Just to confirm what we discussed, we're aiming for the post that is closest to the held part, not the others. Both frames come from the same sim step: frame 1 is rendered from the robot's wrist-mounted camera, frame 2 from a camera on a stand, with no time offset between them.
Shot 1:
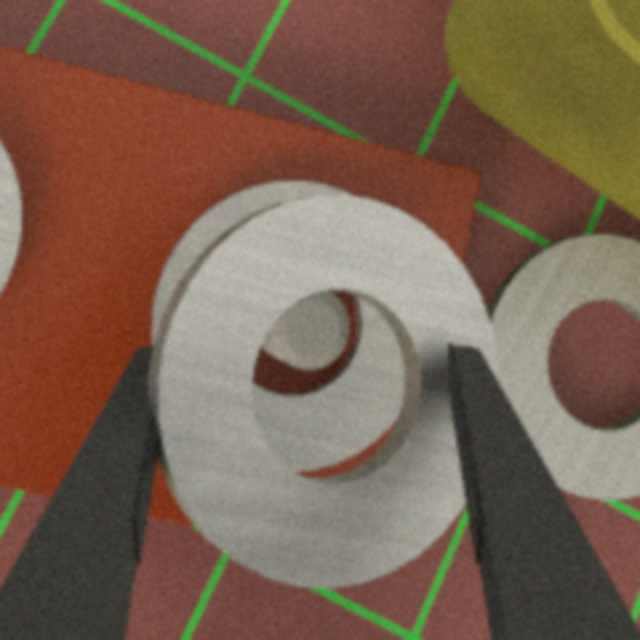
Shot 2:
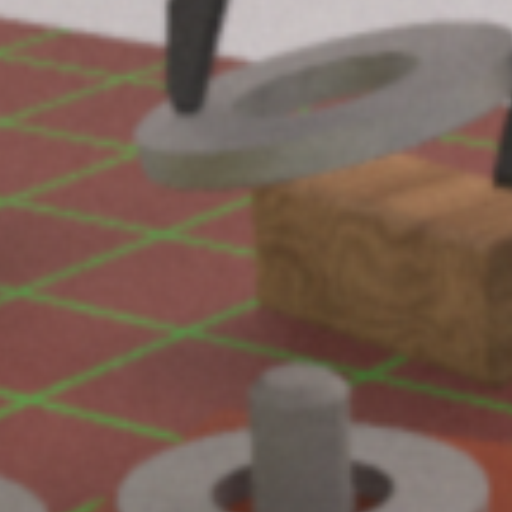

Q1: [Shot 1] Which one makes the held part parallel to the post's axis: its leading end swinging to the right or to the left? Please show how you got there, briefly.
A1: Leading end at x=324, y=381
10 mm back along its center line: x=356, y=388
If it were straight, that would be at x=340, y=389
The difference has a component of 15.9 px to the right
At about 7.64 px/mm, that's 15.9 / 7.64 = 2.1 mm
Its back end leans asin(2.1 / 10) = 12° that way, so its leading end points to the left
So: right
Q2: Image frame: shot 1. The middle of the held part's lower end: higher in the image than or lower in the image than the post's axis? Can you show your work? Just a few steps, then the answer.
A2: Leading end at x=324, y=381, post at x=312, y=328
Gap along the axis ≈ 31.8 mm
Pushed straight on, it lands at x=282, y=360
Its miss has a component of 32.1 px toward the bottom of the picture
Scale that way ≈ 6.42 px/mm
Offset = 32.1 / 6.42 = 5.0 mm
So: lower
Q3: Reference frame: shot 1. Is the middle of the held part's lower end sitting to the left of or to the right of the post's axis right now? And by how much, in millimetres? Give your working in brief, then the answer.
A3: Leading end at x=324, y=381, post at x=312, y=328
Gap along the axis ≈ 31.8 mm
Pushed straight on, it lands at x=282, y=360
Its miss has a component of 30.2 px to the left
Scale that way ≈ 6.07 px/mm
Offset = 30.2 / 6.07 = 5.0 mm
So: left, 5.0 mm
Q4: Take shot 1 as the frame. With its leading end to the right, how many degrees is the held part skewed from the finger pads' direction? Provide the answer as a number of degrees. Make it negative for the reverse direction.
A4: -23
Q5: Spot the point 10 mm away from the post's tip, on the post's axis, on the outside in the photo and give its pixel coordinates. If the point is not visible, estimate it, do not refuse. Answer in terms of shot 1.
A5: x=325, y=332
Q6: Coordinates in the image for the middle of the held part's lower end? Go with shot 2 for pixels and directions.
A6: x=333, y=122
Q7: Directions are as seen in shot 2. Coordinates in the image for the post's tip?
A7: x=297, y=376
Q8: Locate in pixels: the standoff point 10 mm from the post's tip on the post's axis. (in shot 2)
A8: x=294, y=302
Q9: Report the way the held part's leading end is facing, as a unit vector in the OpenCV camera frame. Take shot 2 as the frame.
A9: [0.24, 0.84, 0.49]
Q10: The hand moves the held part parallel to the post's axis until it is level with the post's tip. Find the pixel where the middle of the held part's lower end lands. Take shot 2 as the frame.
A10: x=342, y=364
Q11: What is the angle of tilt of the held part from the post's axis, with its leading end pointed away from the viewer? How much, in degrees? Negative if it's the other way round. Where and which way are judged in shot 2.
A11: -2
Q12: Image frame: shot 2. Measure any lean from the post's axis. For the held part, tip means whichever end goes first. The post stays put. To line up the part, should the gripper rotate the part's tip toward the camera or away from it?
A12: Rotate the tip 2° away from the camera.
